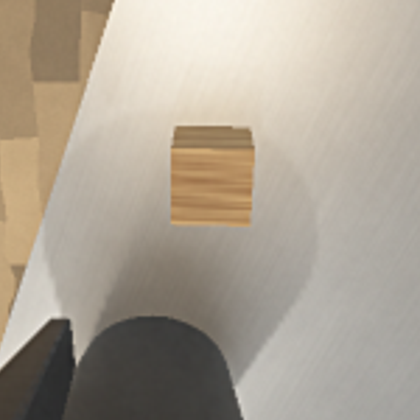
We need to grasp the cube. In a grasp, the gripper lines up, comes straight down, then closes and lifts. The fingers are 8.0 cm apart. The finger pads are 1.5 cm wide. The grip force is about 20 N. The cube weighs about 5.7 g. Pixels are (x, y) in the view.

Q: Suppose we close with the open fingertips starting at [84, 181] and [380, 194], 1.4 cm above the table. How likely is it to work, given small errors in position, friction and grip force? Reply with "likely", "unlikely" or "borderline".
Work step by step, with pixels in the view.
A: Way in: clear.
The fingers overlap it by 0.7 cm from their tips.
Width at the pads: 2.0 cm
Once gripped, the pads press on it head-on.
Weight: about 5.7 g
Center of mass: [211, 174], 0.3 cm horizontally from the middle of where it's gripped
The pads can hold that.
Answer: likely
